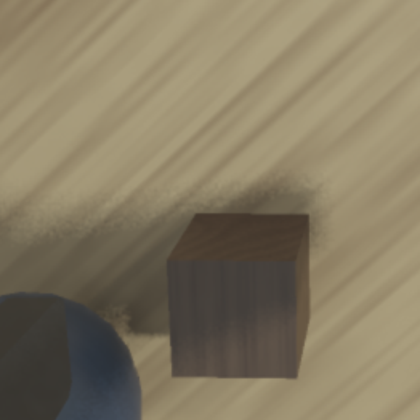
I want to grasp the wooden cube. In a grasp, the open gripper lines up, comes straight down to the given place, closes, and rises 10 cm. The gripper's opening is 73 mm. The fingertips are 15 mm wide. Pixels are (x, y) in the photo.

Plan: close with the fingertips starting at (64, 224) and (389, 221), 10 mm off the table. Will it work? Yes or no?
Yes
